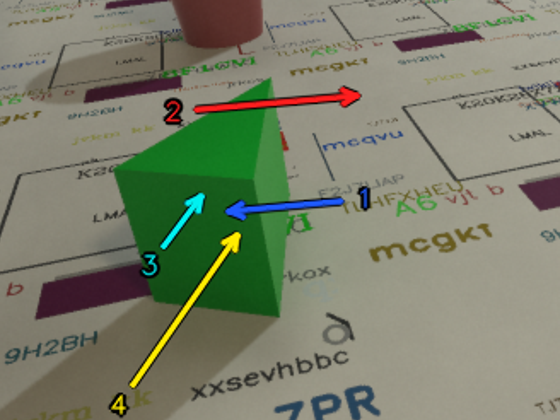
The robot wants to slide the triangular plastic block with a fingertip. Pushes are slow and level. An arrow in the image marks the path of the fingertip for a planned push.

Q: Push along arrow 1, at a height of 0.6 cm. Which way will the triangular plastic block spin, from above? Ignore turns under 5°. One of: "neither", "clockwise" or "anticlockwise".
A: anticlockwise
